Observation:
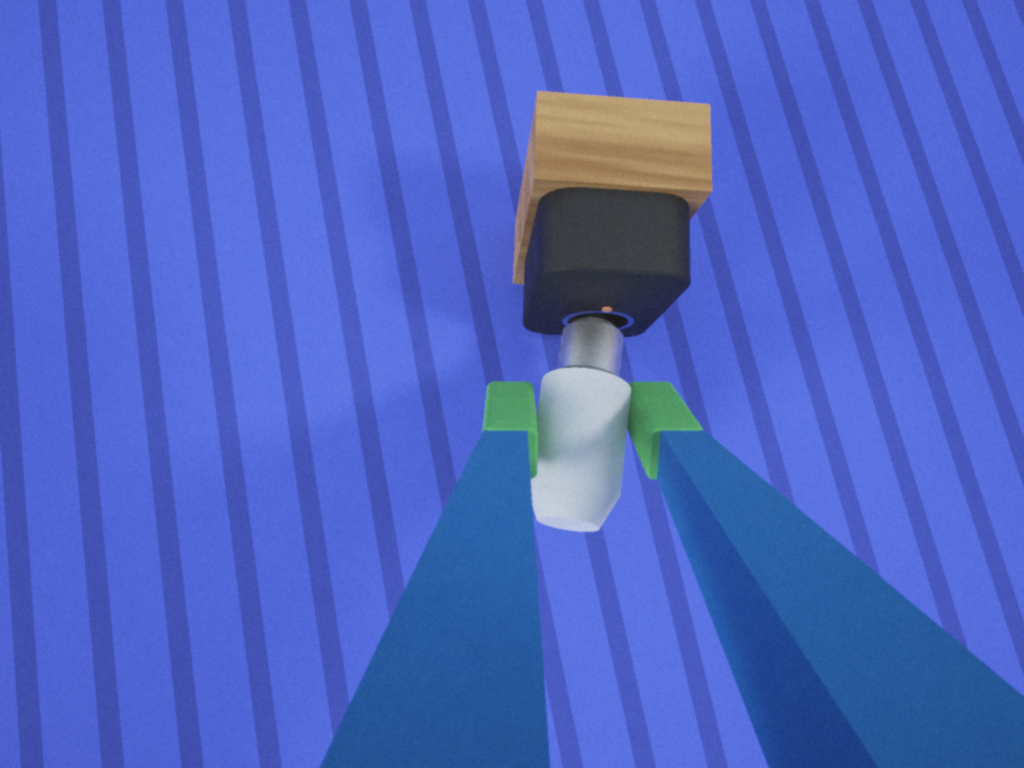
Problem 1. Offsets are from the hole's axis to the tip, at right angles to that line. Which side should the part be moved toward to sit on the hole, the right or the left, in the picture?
right
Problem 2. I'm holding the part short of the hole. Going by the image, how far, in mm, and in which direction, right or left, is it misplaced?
0.8 mm, left
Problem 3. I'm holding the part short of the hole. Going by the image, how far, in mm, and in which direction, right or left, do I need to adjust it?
0.8 mm, right
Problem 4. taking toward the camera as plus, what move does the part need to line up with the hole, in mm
-3.1 mm
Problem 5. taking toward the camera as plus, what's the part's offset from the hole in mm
+3.1 mm
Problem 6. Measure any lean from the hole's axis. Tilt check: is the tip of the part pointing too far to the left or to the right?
right
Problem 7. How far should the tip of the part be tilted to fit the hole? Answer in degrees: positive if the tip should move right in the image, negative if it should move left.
-6°
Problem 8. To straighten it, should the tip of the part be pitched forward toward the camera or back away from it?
The tip should be pitched forward toward the camera.
